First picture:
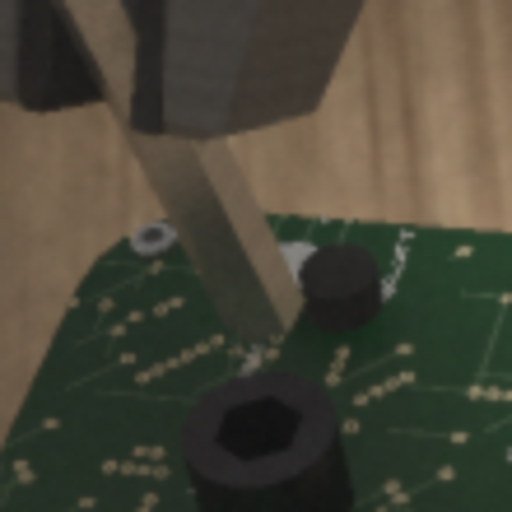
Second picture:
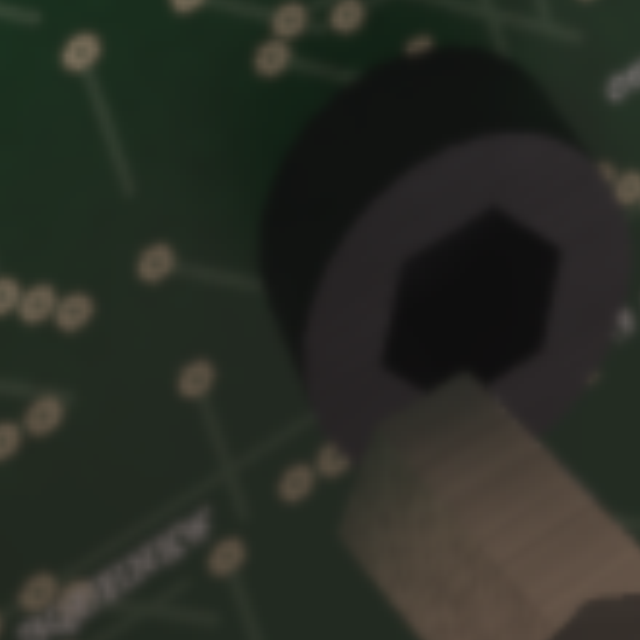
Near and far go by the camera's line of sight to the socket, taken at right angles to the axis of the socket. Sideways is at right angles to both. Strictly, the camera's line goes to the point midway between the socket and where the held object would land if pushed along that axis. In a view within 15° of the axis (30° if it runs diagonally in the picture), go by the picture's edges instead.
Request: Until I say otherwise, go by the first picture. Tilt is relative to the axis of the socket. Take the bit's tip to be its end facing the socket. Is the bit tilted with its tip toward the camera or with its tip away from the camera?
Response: It's tilted 6.4° with its tip away from the camera.
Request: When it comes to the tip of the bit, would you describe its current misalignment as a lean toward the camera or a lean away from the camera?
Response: Away
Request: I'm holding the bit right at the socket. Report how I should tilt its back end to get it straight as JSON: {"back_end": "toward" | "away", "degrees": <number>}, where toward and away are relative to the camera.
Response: {"back_end": "away", "degrees": 6.4}
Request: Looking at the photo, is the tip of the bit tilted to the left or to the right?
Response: To the right.
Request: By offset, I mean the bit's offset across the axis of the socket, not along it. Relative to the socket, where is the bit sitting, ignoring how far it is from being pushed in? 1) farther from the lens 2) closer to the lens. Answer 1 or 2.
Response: 1
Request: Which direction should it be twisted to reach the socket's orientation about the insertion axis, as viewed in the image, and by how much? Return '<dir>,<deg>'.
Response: counterclockwise,9.4
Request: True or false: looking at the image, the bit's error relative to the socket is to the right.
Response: True
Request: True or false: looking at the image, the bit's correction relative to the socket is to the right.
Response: False
